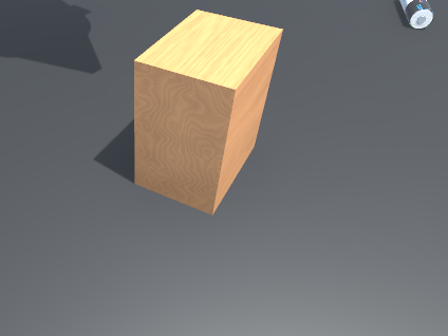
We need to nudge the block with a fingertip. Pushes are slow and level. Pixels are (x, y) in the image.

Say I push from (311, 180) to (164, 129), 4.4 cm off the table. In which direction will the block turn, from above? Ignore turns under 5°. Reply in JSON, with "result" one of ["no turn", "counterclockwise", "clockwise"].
{"result": "clockwise"}
